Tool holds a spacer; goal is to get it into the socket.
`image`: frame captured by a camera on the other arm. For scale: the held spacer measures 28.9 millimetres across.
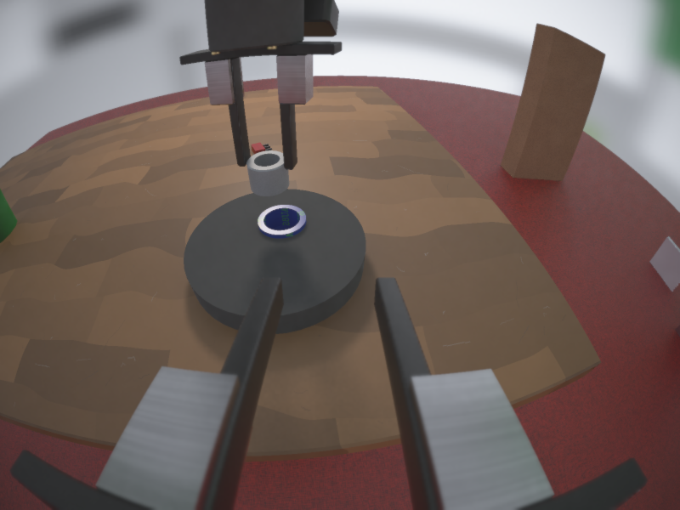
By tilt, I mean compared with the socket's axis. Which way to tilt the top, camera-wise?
Away from the camera.

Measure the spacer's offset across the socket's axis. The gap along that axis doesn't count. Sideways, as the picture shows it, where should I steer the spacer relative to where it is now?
Further right

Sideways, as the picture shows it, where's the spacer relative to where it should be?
Too far left

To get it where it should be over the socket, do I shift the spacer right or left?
right

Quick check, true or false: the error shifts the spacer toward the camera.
False

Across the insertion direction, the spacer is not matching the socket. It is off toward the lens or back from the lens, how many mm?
Back from the lens, 3 mm.

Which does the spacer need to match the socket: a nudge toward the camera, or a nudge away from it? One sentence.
It needs a nudge toward the camera.
